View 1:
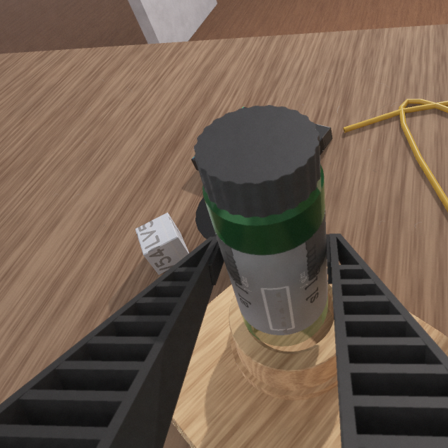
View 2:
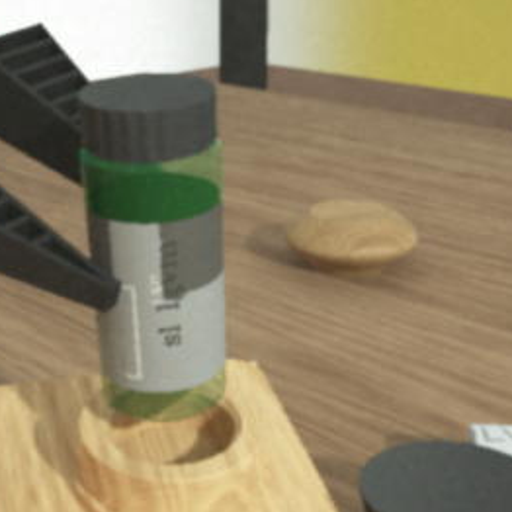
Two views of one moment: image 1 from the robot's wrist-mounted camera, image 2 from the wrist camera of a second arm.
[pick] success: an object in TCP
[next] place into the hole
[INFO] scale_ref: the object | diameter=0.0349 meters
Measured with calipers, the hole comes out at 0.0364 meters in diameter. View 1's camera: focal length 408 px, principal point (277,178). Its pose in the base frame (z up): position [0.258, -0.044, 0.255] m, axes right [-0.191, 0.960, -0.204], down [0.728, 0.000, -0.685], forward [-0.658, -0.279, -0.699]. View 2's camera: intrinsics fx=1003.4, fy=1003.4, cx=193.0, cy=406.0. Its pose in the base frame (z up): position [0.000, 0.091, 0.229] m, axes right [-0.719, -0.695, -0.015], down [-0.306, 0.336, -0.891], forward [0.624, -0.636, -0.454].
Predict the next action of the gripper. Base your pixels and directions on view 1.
Swing the object's rear end 4° away from the viewer, pivoting on its leading end. Move the object 0.3 cm to the right and 0.4 cm away from the viewer. Then push it straight in.
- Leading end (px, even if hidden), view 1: (284,306)
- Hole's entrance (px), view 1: (291,307)
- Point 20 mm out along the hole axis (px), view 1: (287,278)
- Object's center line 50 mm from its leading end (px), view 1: (271,226)
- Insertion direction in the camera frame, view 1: [0.10, 0.77, 0.63]
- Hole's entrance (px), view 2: (172,420)
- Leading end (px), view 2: (165,391)
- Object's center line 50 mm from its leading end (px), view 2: (155,228)
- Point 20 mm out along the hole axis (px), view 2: (172,362)
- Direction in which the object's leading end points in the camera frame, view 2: [0.03, 0.83, 0.55]
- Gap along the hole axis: 0.7 cm
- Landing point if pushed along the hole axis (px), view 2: (164,412)
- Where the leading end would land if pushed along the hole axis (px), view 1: (286,316)
